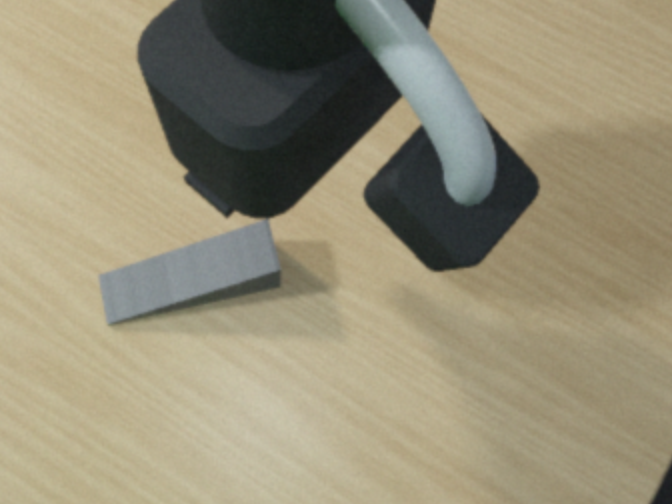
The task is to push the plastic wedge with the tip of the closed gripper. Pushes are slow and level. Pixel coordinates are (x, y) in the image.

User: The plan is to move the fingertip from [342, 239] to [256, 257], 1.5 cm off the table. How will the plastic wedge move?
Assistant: It slides along with almost no turn.

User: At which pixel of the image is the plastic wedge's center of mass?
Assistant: [211, 271]

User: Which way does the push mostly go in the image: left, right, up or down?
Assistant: left
